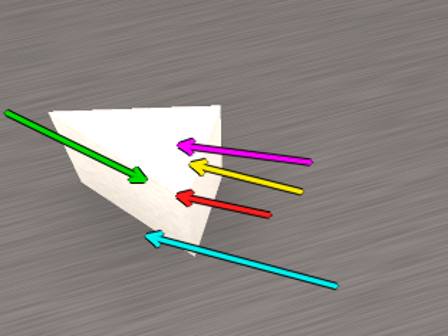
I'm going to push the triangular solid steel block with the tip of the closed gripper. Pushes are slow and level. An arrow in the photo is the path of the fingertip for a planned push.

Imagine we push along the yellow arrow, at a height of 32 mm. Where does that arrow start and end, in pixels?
From (301, 191) to (192, 164)

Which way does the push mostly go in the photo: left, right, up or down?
left

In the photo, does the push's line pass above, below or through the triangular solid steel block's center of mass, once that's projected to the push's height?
Through it

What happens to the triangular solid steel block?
It slides along with almost no turn.
